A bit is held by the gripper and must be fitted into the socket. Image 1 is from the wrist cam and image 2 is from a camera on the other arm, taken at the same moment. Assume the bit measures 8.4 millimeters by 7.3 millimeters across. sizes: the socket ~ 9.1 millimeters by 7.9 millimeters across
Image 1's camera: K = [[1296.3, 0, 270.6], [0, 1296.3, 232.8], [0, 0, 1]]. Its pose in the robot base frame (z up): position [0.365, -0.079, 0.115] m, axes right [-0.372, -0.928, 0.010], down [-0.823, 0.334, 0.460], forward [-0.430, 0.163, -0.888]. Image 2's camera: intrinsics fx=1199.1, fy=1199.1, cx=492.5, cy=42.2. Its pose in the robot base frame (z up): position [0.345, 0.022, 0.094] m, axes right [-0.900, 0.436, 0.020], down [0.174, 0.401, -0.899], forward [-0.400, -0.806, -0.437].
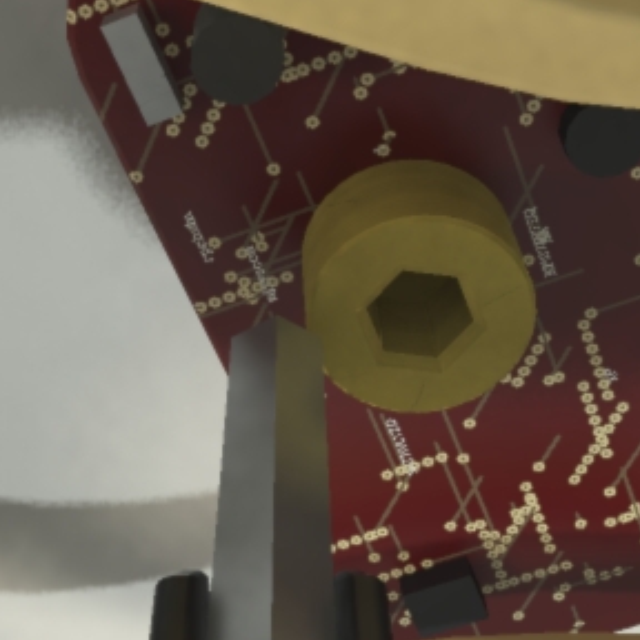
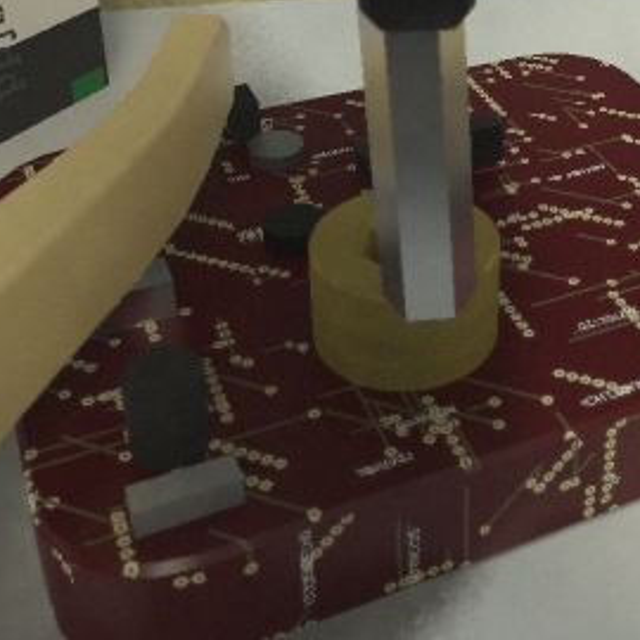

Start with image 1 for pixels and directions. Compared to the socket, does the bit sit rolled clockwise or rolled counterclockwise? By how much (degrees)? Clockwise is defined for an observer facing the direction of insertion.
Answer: Clockwise, 22°
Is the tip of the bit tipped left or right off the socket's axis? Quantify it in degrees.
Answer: Right, 1°
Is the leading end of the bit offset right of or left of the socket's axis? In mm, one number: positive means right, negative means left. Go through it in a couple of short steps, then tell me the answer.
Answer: Tip at (276, 357), socket at (421, 320)
Gap along the axis ≈ 2.0 mm
Pushed straight in, it lands at (276, 344)
Its miss has a component of 146.7 px left
Scale that way ≈ 12.12 px/mm
Offset = 146.7 / 12.12 = 12.1 mm
Answer: -12.1
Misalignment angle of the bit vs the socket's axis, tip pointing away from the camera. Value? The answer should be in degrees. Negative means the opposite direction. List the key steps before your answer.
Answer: If it were straight, the bit would be seen about 33° from end-on
It's seen about 30° from end-on
Its tail end leans 33 - 30 = 3° toward the camera, so its tip points away from the camera
Answer: 3
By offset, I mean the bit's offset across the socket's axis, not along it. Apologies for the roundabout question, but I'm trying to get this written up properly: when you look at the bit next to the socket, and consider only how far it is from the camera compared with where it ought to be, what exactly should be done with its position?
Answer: Move it closer to the camera
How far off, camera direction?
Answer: 0.7 mm too far from the camera.
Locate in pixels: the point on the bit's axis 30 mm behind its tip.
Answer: (272, 605)
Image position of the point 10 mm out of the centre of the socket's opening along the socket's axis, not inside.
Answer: (436, 389)
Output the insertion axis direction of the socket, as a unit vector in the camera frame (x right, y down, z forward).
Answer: [-0.01, -0.46, 0.89]
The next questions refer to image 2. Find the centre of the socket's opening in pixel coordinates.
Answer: (404, 238)
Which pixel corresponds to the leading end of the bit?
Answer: (430, 296)
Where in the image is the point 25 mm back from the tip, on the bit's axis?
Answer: (413, 50)
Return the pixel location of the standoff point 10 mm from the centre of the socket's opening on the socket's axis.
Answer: (403, 151)
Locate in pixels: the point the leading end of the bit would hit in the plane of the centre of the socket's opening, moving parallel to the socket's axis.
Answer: (430, 314)
